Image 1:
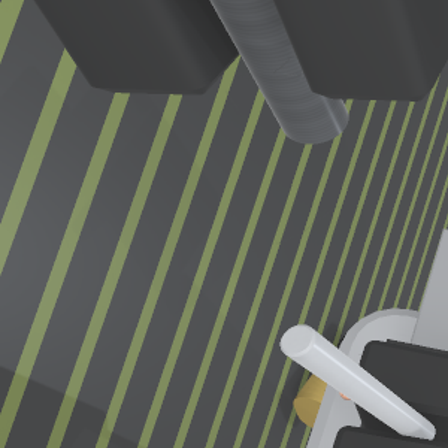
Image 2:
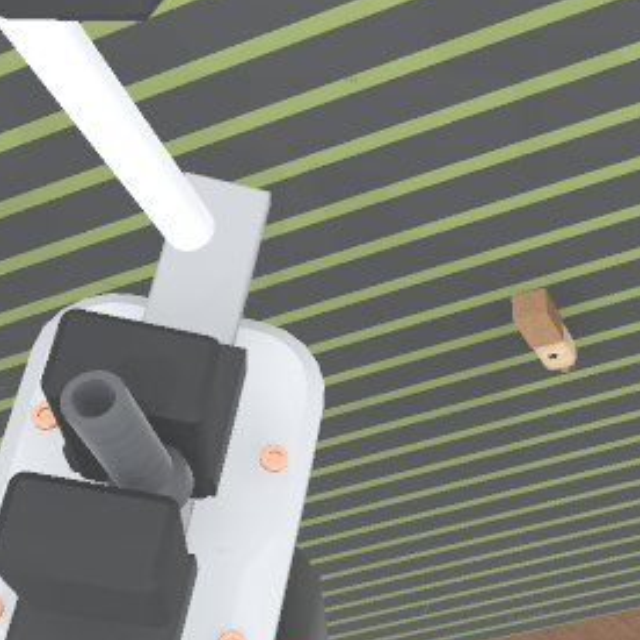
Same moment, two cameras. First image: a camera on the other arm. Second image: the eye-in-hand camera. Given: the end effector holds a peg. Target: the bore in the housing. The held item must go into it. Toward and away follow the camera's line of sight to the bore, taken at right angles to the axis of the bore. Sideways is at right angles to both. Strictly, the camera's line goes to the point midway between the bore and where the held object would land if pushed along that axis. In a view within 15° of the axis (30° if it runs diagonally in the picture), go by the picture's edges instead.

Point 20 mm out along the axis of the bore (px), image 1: (362, 214)
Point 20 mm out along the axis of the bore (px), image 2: (36, 316)
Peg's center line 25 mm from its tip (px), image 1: (369, 393)
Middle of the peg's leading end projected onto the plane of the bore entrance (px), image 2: (246, 361)

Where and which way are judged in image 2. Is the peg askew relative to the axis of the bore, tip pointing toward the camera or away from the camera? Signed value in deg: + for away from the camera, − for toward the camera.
2

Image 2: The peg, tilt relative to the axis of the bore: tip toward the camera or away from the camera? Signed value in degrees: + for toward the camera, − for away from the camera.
-2
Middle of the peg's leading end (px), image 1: (296, 339)
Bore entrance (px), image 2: (93, 398)
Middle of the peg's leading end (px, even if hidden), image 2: (191, 230)
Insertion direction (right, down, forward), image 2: [-0.08, 0.46, 0.88]
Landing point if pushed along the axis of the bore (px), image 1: (202, 225)
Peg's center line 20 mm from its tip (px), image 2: (113, 125)
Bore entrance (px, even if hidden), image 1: (315, 120)

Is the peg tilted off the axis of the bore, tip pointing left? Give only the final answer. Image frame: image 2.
No

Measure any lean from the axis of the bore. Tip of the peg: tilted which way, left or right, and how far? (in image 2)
8° to the right
